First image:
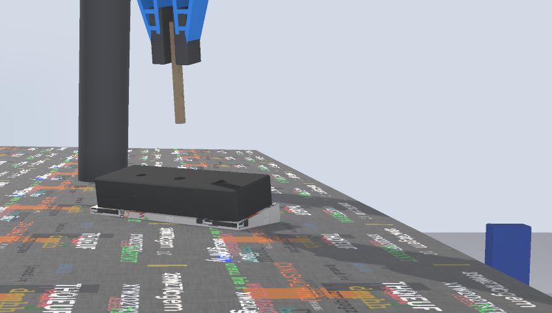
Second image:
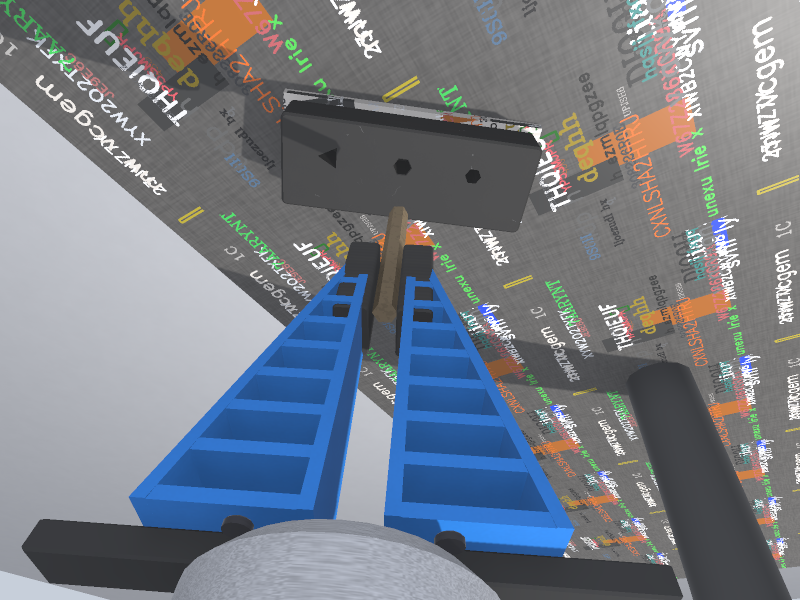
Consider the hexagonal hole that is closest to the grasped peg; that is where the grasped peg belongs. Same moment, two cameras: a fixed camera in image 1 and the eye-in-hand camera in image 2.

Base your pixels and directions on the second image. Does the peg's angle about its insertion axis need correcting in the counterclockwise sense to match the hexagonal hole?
No.
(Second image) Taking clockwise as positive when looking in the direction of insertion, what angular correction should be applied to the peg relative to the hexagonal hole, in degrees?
5.9°
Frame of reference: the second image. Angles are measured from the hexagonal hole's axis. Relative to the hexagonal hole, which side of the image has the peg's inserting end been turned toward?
Right
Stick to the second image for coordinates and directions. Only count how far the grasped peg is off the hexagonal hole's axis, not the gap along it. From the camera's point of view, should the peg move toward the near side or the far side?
Toward the near side.
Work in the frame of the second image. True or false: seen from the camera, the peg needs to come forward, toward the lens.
True
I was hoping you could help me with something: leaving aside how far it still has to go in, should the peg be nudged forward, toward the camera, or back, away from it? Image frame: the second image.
forward
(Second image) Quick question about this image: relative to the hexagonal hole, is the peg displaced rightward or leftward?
It's displaced leftward.
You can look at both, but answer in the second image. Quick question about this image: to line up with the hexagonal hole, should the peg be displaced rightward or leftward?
It should be displaced rightward.
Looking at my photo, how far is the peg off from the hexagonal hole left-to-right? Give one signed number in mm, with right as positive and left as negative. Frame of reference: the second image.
-1 mm
